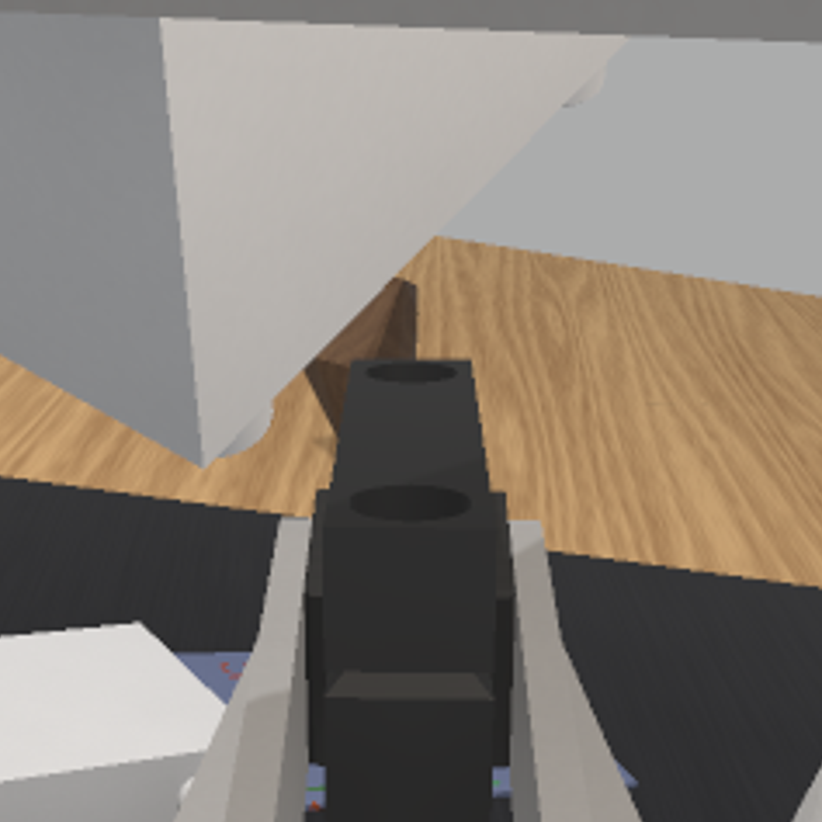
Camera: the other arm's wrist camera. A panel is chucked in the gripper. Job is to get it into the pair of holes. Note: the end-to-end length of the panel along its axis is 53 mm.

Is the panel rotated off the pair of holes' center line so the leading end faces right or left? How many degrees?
1 degree left
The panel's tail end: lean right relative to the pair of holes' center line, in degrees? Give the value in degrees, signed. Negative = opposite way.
1
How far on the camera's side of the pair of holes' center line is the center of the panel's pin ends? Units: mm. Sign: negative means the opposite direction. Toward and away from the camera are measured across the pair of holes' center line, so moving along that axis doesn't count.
17
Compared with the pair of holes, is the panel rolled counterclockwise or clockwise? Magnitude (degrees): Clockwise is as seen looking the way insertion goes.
33 degrees clockwise
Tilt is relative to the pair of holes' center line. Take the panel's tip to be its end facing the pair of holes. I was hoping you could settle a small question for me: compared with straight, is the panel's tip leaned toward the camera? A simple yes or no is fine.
No
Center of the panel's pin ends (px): (398, 233)
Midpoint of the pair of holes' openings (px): (410, 427)
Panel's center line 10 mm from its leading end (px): (402, 121)
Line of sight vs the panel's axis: 48 degrees
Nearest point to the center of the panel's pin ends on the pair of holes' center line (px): (412, 204)
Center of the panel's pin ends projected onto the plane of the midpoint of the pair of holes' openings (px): (397, 486)
